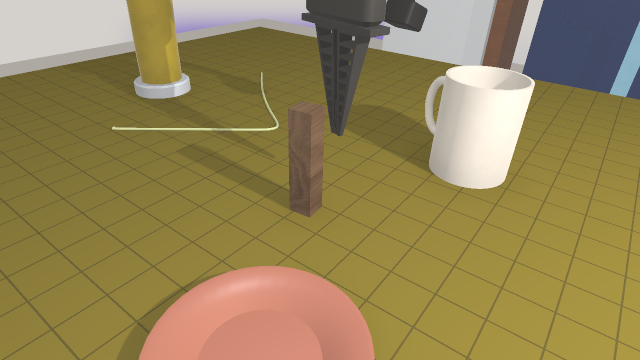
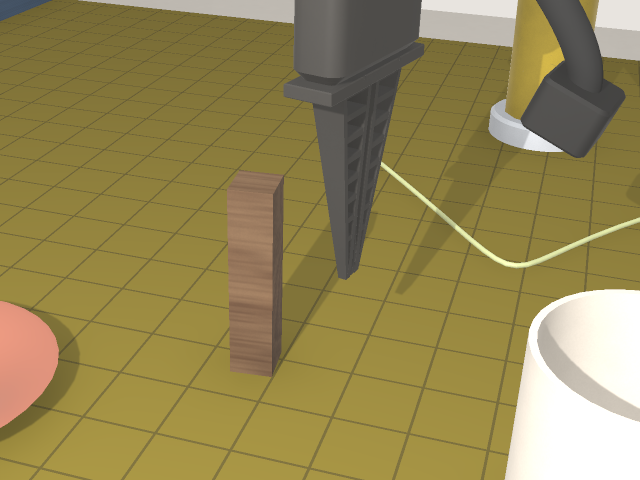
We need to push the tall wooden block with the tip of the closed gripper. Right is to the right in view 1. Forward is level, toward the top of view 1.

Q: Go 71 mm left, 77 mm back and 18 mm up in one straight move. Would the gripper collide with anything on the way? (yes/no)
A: yes
